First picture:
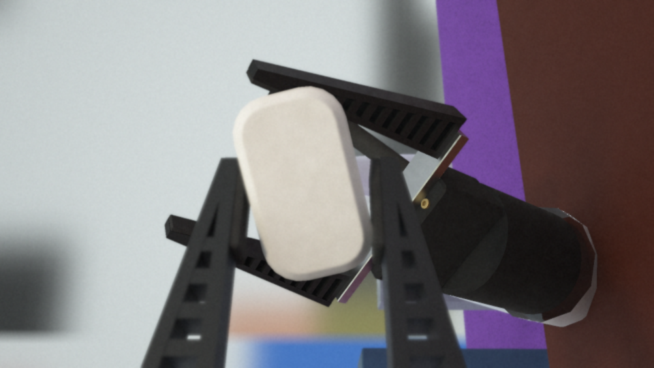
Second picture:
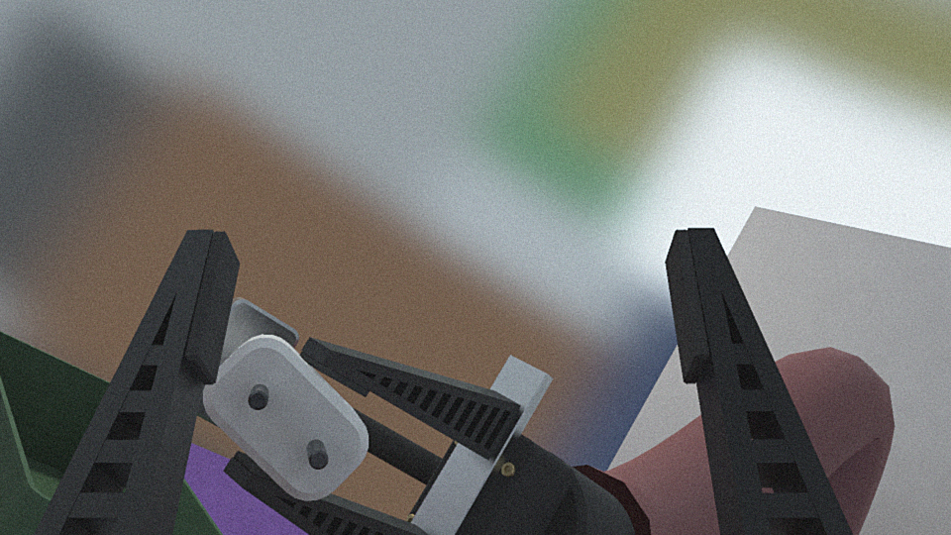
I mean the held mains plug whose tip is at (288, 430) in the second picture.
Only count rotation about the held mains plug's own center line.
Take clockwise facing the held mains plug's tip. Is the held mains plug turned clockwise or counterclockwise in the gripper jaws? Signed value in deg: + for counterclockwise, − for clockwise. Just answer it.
-13
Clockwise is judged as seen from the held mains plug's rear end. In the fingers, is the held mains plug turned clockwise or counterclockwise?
Counterclockwise
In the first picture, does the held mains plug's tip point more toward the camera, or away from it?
Away
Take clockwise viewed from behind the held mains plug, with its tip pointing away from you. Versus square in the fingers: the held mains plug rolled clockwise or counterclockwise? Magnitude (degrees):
Counterclockwise, 13°
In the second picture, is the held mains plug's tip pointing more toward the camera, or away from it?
Toward
